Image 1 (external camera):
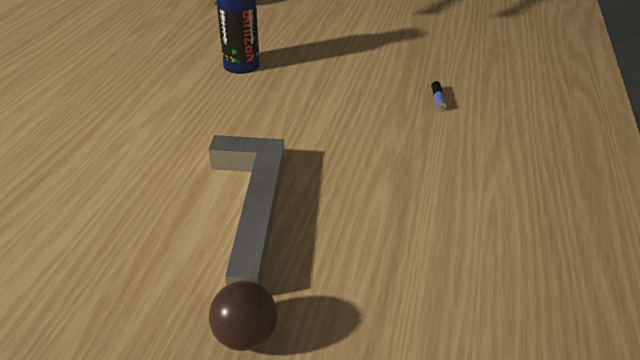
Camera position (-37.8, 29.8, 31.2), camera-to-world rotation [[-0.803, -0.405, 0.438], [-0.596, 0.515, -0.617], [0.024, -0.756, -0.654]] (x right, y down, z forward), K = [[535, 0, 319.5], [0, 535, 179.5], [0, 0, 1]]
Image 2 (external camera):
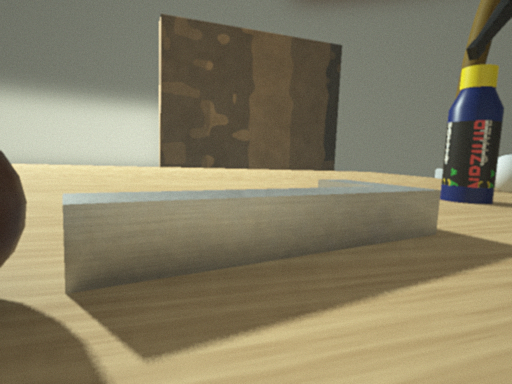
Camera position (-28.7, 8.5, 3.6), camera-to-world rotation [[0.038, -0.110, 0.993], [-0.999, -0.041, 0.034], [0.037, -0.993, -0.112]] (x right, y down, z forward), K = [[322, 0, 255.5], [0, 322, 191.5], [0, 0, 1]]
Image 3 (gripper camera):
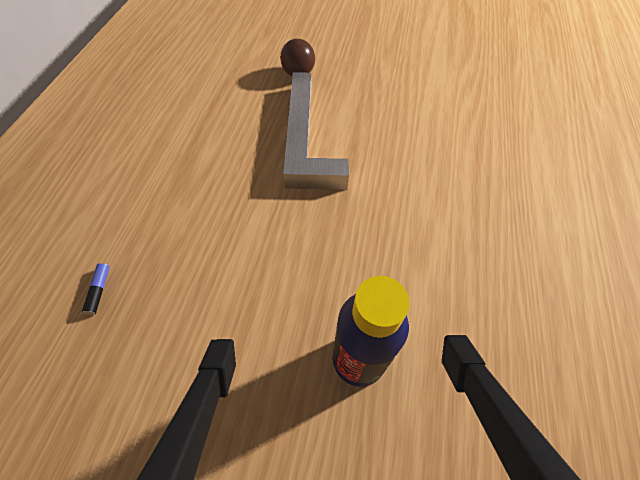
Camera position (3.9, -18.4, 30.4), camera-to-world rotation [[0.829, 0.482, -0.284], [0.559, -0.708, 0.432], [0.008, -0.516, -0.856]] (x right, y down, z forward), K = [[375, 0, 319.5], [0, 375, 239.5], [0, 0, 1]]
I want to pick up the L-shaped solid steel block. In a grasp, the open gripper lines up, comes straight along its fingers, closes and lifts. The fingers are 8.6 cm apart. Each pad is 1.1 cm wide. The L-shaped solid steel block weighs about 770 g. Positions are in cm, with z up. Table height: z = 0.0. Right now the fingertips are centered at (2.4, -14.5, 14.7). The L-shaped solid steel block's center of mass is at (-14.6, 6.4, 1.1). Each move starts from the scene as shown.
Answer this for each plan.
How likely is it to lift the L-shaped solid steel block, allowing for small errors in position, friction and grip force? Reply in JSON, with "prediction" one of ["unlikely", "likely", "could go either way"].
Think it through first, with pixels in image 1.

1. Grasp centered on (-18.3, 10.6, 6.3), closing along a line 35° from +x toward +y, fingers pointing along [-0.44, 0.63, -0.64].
Open fingertips: (186, 192) and (312, 197)
Their height above the table: 6.3 cm
Way in: clear.
Between the pads: nothing. They close 4.8 cm to the side of it.
Answer: {"prediction": "unlikely"}

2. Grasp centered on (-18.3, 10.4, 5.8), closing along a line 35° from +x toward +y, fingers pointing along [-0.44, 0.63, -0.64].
Open fingertips: (188, 196) and (312, 200)
Their height above the table: 5.8 cm
Way in: clear.
Between the pads: nothing. They close 4.1 cm to the side of it.
Answer: {"prediction": "unlikely"}
